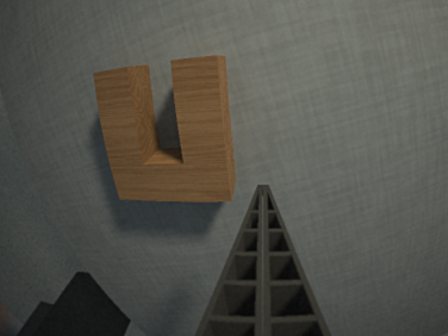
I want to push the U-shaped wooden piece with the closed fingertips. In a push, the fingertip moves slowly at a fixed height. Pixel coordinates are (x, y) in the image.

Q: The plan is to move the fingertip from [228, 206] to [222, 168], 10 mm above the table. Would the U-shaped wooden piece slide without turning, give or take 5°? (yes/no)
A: no
